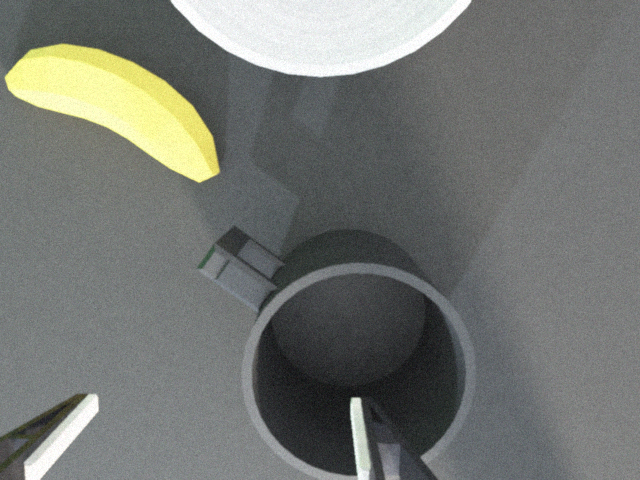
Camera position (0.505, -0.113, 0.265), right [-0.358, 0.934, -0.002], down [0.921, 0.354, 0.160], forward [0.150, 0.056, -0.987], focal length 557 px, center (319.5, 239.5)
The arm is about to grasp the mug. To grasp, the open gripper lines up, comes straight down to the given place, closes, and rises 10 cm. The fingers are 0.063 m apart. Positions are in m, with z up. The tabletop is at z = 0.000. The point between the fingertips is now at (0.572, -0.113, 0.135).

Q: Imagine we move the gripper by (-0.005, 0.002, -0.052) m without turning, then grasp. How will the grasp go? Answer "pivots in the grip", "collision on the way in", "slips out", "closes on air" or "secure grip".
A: closes on air

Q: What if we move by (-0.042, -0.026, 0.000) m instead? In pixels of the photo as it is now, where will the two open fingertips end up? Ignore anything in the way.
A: (45, 206) and (313, 210)

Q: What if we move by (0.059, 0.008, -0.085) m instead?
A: (154, 442) and (305, 444)

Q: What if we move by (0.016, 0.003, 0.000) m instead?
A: (88, 462) and (336, 465)

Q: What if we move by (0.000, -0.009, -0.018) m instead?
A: (92, 362) and (317, 365)

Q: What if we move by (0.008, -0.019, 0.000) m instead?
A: (15, 406) and (267, 409)

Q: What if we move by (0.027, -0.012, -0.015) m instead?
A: (50, 447) and (274, 450)

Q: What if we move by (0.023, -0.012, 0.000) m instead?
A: (25, 467) and (273, 470)

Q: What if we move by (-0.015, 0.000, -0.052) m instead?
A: (171, 295) and (358, 297)
